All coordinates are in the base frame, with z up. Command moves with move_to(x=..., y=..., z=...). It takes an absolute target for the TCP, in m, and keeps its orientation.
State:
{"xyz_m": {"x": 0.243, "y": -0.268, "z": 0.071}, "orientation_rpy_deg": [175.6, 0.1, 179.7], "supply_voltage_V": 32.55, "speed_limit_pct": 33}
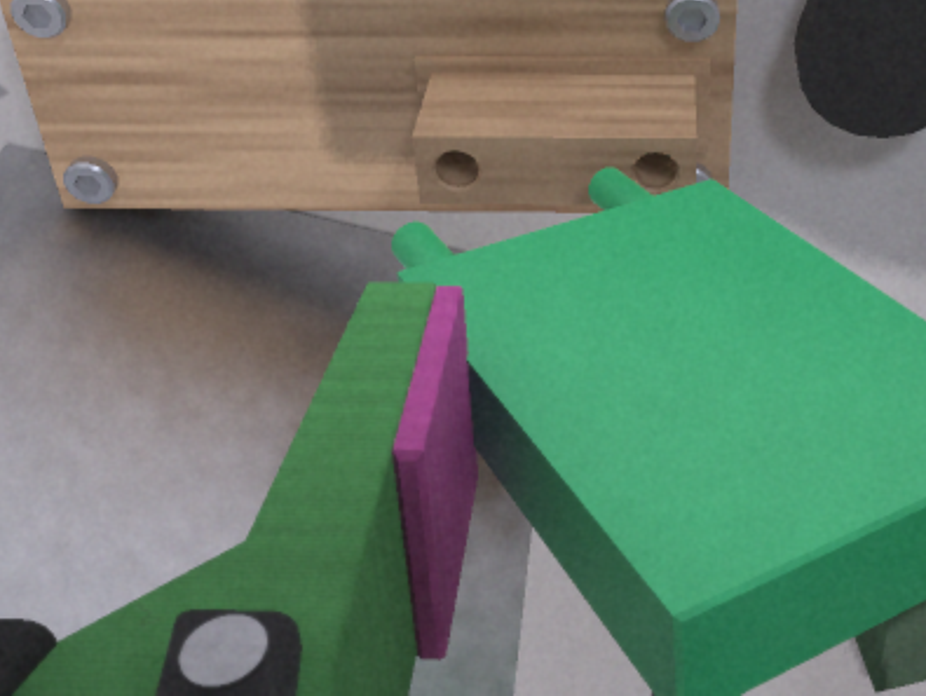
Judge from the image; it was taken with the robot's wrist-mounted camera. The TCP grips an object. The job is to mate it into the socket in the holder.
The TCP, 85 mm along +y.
move_to(x=0.243, y=-0.183, z=0.071)
